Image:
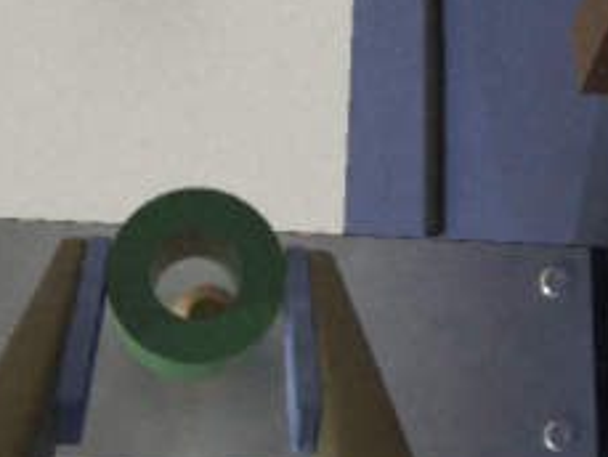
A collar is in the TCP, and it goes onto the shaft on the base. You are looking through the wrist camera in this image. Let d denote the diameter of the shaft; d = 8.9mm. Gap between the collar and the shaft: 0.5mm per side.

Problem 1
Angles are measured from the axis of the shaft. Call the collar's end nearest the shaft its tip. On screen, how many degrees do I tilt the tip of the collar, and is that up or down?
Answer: 3°, up
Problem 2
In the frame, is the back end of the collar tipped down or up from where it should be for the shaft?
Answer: up
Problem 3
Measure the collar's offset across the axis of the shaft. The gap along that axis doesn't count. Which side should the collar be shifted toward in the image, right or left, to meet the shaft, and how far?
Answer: Right, 1 mm
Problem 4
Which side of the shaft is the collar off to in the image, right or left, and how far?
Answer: Left, 1 mm
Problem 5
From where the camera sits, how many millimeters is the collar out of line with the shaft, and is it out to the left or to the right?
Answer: 1 mm, to the left
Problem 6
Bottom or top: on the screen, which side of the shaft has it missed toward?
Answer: top
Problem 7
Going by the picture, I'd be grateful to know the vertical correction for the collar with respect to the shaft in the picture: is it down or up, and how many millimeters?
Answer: Down, 2 mm
